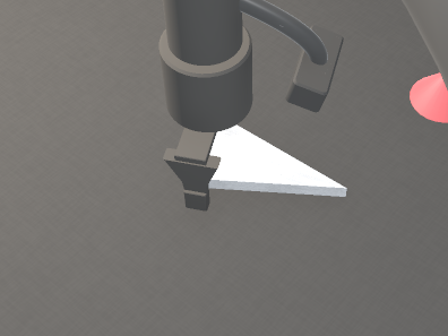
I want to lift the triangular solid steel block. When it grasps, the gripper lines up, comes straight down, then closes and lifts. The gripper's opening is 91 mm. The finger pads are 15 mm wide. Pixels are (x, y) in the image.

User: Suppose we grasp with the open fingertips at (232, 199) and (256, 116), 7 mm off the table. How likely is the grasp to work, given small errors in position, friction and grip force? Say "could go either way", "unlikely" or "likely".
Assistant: likely
